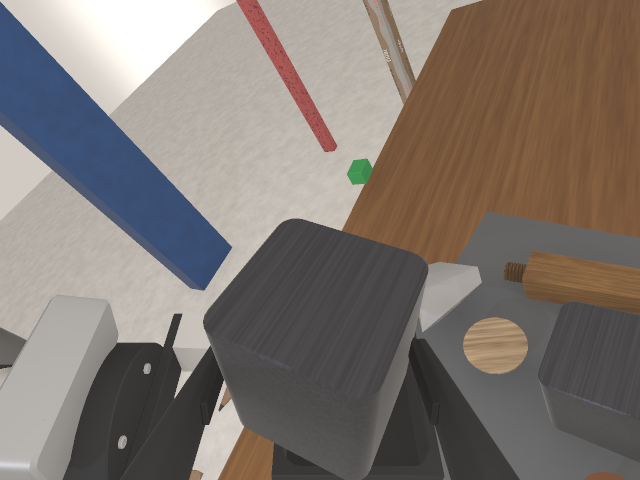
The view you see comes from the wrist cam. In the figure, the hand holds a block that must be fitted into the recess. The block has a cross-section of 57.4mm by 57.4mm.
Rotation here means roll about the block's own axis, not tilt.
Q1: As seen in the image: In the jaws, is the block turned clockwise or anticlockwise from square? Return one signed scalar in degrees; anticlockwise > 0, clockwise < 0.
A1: -26.2

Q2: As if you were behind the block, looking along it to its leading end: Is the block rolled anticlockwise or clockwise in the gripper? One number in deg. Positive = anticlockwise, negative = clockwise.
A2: -26.2

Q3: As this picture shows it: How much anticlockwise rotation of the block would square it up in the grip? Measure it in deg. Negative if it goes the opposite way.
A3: 26.2

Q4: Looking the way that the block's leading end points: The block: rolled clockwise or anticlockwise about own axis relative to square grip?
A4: Clockwise
